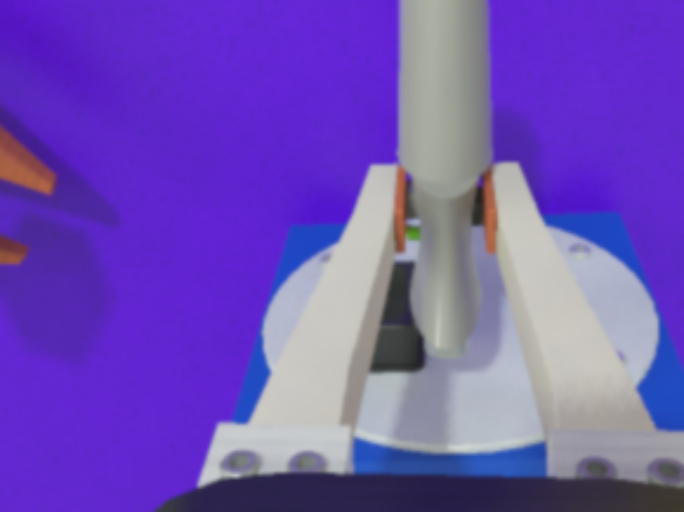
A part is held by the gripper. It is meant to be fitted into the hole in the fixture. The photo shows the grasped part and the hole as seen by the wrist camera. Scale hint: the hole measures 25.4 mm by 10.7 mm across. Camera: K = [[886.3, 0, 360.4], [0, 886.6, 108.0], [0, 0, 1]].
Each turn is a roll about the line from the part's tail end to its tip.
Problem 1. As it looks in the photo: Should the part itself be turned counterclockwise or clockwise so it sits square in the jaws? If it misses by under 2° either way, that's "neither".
neither

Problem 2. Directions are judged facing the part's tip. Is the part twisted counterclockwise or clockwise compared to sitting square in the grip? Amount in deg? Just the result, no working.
0°
